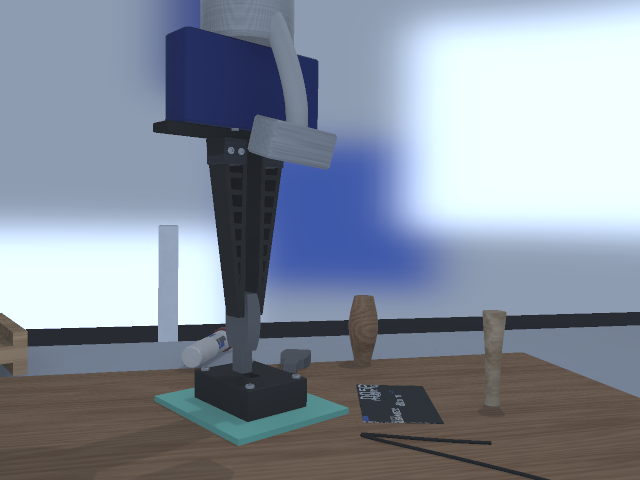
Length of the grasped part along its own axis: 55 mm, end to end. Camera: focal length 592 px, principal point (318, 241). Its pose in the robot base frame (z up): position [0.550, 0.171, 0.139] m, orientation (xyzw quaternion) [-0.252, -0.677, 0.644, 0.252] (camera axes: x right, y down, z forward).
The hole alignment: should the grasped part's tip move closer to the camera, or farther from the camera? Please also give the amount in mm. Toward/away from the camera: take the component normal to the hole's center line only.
Can't tell exactly from this view: probably between 5 mm farther and 17 mm farther. I'd look again from closer, or from another side.
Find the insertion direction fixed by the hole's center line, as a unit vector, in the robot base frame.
[0.00, 0.00, -1.00]
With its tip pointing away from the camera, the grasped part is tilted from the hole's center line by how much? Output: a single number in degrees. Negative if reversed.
0.2
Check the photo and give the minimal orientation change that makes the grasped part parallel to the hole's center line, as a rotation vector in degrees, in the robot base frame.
[0, 0, 0]
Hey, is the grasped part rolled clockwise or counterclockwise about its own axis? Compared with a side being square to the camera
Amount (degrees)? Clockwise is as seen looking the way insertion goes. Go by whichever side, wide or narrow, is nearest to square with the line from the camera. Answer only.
35.8 degrees counterclockwise
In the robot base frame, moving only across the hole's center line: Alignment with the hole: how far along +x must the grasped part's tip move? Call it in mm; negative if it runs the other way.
-9
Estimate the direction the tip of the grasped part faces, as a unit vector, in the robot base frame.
[0.00, 0.00, -1.00]
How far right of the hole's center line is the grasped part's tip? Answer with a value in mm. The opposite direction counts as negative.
-6
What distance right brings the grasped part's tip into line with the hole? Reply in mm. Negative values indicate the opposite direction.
6
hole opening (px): (250, 375)
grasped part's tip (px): (242, 371)
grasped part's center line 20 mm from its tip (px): (242, 342)
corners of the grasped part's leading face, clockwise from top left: (232, 370), (241, 368), (251, 371), (242, 373)
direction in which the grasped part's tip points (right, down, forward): [-0.02, 1.00, 0.05]
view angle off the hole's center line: 74.7 degrees
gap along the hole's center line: 5 mm
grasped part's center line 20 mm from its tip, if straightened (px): (242, 342)
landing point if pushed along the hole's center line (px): (242, 378)
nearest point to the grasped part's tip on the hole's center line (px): (250, 368)
